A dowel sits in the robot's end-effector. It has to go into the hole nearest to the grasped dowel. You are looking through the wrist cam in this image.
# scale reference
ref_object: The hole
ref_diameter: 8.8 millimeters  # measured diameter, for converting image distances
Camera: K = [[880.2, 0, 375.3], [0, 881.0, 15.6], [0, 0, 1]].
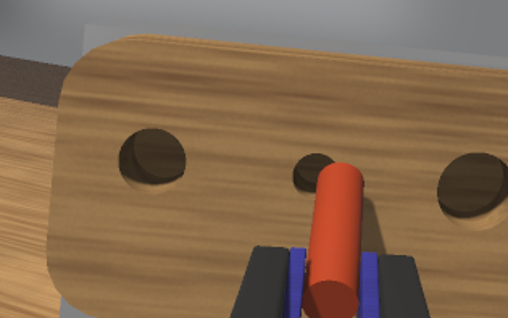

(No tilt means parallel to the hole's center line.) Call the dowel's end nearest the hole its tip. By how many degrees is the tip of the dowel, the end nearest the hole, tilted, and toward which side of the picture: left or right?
4° to the right

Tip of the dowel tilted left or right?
Right

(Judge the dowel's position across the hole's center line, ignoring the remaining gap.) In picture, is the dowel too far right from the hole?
Yes

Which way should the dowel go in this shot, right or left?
It should go left.

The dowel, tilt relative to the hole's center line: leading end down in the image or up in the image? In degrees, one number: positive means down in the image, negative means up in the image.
-19

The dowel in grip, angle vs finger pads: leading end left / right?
right
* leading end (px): (340, 182)
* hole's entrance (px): (316, 176)
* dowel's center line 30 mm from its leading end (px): (330, 293)
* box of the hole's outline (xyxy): [292, 153, 339, 200]
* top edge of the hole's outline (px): (316, 153)
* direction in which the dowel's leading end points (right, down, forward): [0.01, -0.39, 0.92]
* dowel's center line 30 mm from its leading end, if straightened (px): (343, 233)
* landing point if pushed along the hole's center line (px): (340, 178)
